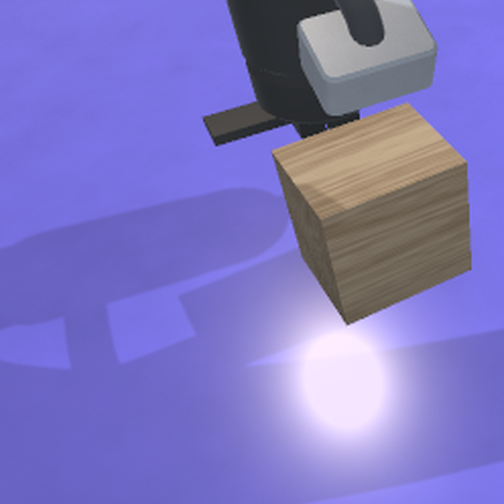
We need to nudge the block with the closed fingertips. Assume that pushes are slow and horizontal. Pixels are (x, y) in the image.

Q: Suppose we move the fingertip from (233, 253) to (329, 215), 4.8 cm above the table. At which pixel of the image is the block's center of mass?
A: (377, 213)

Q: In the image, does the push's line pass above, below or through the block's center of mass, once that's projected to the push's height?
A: Through it

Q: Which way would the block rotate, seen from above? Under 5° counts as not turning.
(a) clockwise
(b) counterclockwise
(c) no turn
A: c
